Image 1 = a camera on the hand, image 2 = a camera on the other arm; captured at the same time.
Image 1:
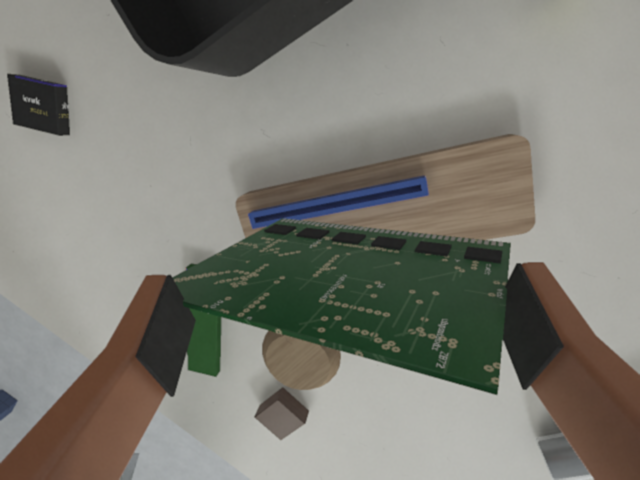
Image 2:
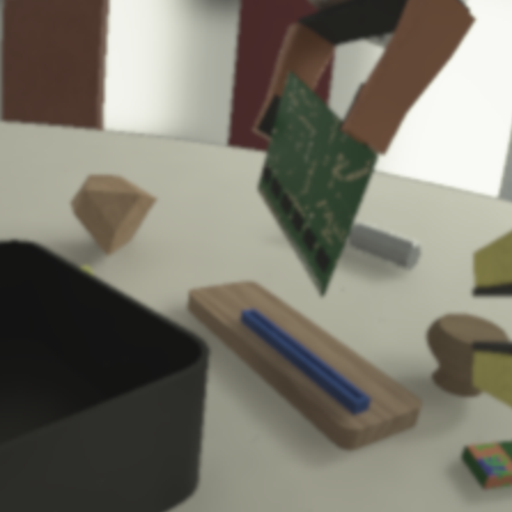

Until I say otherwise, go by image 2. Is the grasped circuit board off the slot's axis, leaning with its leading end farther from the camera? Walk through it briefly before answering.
If it were straight, the grasped circuit board would be seen about 72° from end-on
It's seen about 59° from end-on
Its back end leans 72 - 59 = 13° closer to the camera, so its leading end points farther from the camera
Answer: Yes
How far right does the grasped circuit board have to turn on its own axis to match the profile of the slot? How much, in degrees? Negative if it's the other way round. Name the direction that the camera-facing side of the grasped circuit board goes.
+11
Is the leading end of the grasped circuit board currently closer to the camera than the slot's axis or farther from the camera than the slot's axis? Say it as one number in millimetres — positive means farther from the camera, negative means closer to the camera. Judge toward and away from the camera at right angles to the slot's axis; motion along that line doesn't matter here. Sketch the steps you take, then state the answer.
Image 2: leading end at [286, 237], slot at [299, 350]
Image 1: leading end at [380, 230], slot at [332, 205]
Let g be the gap along the axis, d the offset away from image 2's camera, and s the offset to the right in image 2
s ≈ -13.5 mm
In image 2 it looks 50.7 mm out along the axis: 0.88 g + 0.47 d + 0.01 s = 50.7
In image 1 it looks 19.5 mm across the axis (right is positive): 0.99 d + 0.11 s = 19.5
Solving: g = 46.4 mm, d = 21.2 mm
Answer: +21.2
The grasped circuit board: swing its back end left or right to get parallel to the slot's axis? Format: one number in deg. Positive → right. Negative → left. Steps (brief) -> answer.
Leading end at [286, 237]
50 mm back along its center line: [317, 141]
If it were straight, that would be at [299, 131]
The difference has a component of 19.2 px right
At about 2.32 px/mm, that's 19.2 / 2.32 = 8.3 mm
Its back end leans asin(8.3 / 50) = 10° that way, so its leading end points left
Answer: -10
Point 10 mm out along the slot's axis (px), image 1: [329, 210]
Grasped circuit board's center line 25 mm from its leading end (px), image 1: [353, 256]
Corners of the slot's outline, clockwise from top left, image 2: [248, 312], [253, 311], [362, 396], [356, 398]
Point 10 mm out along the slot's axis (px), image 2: [302, 331]
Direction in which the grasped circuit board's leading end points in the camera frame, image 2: [-0.20, 0.73, 0.65]
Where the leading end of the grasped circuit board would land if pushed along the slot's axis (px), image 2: [274, 326]
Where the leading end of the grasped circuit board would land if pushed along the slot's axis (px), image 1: [383, 201]
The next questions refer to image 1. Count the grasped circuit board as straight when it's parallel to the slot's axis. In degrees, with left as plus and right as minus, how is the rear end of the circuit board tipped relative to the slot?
+17°
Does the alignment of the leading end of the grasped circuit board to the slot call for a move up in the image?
No
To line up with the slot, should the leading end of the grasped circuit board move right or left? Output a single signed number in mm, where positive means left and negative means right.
+24.8
